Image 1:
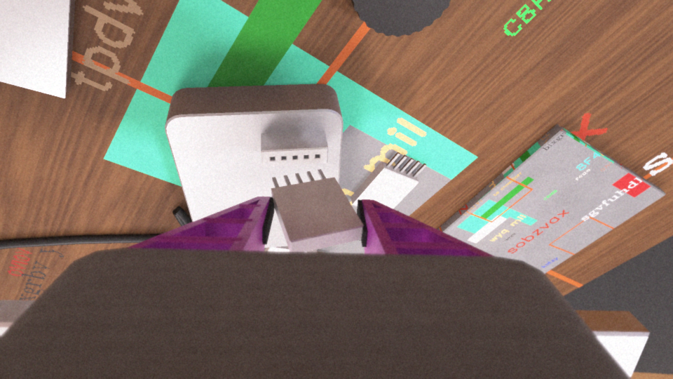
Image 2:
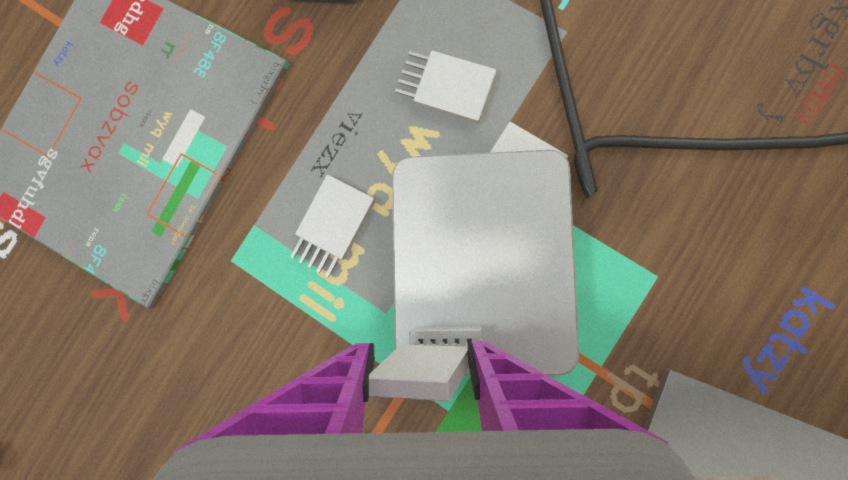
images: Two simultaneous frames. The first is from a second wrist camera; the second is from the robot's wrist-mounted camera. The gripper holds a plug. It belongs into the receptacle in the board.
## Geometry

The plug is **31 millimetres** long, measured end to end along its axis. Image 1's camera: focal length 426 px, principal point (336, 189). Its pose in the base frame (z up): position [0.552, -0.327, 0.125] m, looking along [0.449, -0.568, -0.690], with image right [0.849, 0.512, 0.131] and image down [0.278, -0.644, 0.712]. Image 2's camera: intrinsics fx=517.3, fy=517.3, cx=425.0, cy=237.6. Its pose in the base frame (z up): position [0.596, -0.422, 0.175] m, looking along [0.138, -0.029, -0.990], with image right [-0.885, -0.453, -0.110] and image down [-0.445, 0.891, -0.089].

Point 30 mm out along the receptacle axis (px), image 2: (435, 355)
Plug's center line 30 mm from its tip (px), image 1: (326, 237)
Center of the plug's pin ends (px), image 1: (296, 174)
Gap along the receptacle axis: 8 mm
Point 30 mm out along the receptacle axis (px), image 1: (302, 233)
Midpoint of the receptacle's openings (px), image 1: (295, 157)
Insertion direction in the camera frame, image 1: [-0.13, -0.71, 0.69]
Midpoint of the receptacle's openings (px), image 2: (444, 341)

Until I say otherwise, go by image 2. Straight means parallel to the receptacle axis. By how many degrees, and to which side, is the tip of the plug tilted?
10° to the right

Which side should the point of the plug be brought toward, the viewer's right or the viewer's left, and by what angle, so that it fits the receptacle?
The viewer's left, 10°
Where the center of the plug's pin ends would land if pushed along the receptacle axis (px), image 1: (295, 157)
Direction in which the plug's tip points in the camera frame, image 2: [0.28, -0.11, 0.95]
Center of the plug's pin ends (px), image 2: (442, 344)
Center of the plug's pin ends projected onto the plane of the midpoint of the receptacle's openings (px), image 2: (444, 341)

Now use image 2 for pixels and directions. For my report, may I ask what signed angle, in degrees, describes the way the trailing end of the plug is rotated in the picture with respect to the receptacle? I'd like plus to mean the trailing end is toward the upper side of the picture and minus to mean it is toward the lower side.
-11°
